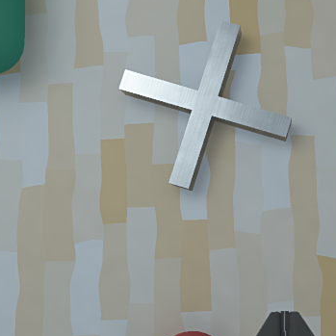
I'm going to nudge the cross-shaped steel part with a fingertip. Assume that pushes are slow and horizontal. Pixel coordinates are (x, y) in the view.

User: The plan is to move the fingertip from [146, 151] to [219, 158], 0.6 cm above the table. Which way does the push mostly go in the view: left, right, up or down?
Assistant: right

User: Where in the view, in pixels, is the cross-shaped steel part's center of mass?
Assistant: [206, 106]

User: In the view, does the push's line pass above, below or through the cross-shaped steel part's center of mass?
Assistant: Below it

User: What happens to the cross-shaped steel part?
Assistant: It slides, and turns counterclockwise by about 30° (seen from above).
